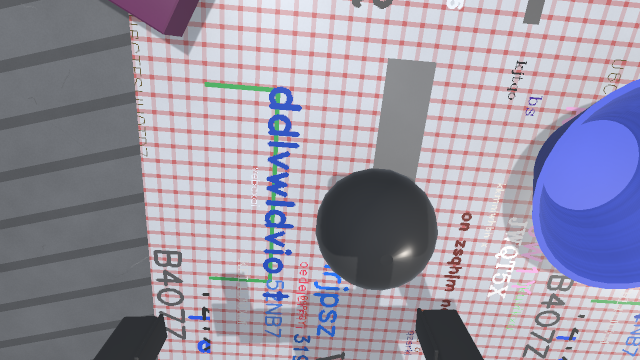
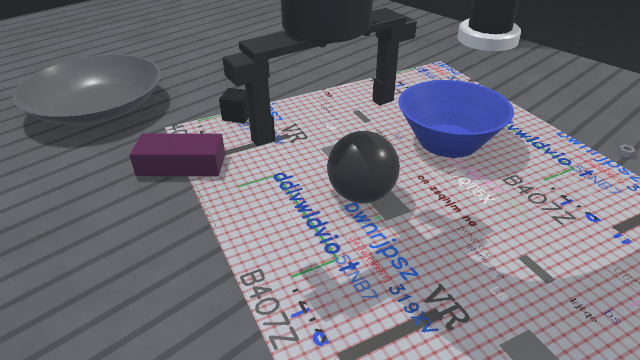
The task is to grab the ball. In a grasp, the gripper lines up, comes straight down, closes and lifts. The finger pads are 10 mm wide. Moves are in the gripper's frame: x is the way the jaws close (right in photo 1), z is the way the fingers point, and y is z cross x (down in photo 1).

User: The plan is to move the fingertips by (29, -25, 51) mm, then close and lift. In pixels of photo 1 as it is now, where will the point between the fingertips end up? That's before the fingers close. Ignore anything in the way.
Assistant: (356, 203)

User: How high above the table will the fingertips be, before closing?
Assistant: 44 mm

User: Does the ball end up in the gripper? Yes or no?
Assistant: No
